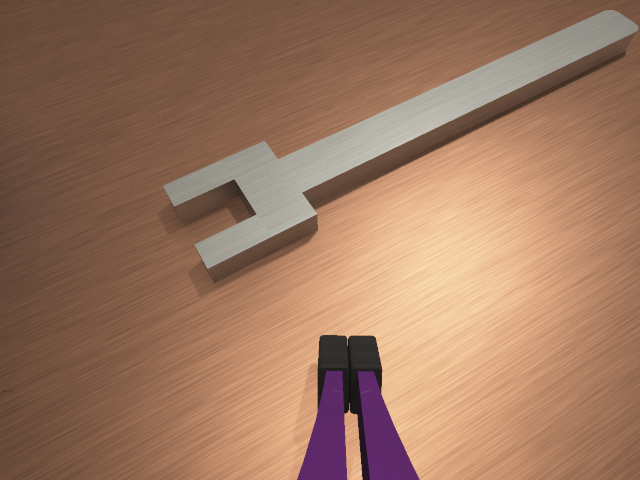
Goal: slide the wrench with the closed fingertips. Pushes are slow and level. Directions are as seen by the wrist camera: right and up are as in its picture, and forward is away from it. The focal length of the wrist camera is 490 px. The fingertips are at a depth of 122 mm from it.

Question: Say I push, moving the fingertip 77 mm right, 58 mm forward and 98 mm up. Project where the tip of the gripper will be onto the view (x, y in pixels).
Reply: (548, 52)

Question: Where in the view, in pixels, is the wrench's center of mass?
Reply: (413, 126)

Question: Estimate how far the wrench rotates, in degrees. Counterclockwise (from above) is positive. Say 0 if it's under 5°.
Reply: 9

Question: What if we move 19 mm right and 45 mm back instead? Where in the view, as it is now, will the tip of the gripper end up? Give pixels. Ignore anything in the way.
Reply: (480, 423)
